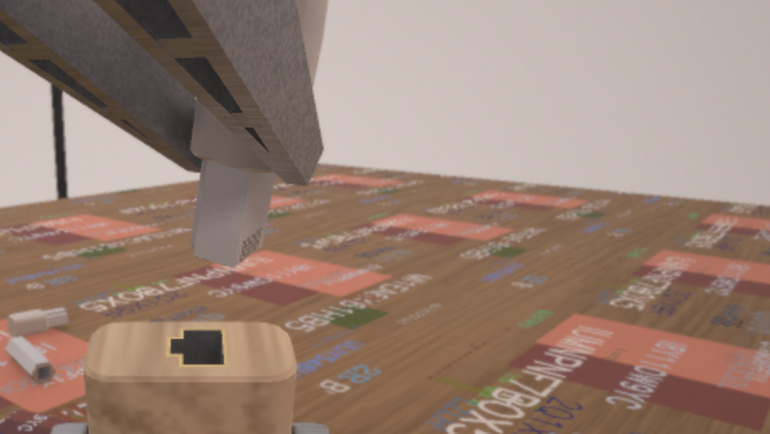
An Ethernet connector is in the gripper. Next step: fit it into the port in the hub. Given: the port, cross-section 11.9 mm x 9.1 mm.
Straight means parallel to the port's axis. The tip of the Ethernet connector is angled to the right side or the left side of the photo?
It is angled to the left side.
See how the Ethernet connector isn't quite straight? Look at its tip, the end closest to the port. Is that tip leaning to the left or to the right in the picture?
Left
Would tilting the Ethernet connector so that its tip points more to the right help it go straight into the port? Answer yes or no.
yes
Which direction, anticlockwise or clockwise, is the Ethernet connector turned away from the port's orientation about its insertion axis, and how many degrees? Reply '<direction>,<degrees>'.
clockwise,26
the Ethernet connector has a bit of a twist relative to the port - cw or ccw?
cw
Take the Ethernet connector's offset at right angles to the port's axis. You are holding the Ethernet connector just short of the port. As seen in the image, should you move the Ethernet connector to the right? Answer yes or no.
No
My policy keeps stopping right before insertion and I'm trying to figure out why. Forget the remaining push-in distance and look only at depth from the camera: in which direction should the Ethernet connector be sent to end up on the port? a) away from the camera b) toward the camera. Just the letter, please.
a
